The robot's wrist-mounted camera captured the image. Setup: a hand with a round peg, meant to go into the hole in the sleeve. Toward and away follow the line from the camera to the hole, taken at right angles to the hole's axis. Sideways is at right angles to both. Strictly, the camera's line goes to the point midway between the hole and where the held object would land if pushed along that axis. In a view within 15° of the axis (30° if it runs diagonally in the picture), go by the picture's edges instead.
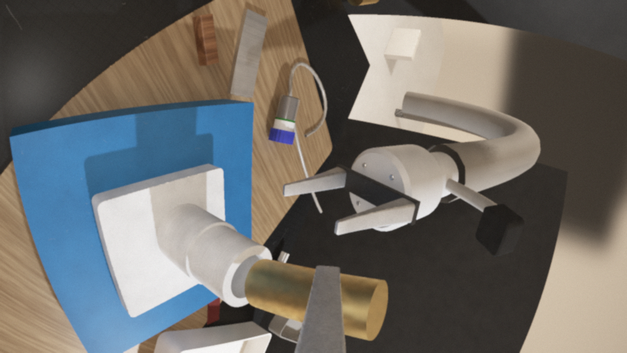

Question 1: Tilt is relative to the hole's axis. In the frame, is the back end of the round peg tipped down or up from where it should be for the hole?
up
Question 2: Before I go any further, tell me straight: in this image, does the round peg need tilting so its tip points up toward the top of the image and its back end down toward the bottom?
Yes
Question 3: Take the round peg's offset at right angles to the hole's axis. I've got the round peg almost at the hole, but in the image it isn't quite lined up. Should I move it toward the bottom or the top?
bottom
